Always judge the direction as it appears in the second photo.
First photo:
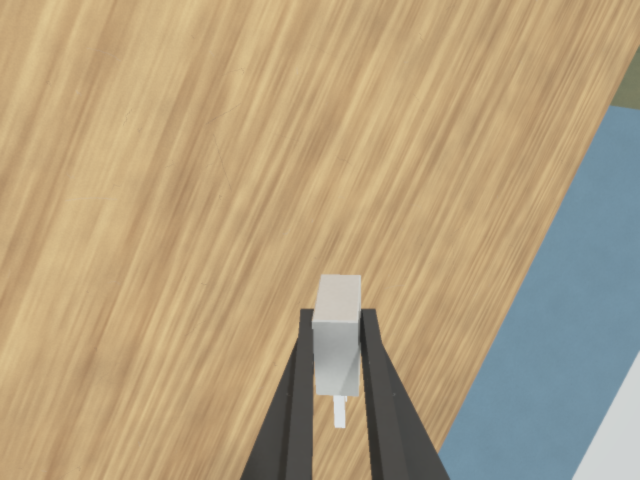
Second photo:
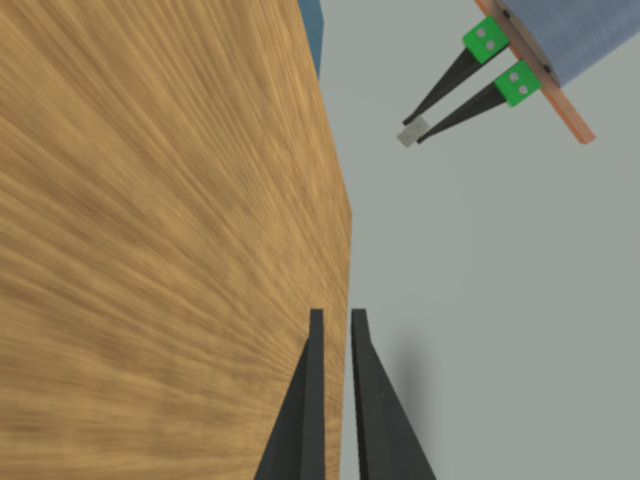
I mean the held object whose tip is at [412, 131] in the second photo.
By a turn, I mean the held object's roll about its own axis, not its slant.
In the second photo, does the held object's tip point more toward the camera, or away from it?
Toward
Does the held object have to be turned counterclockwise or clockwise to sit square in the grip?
Clockwise
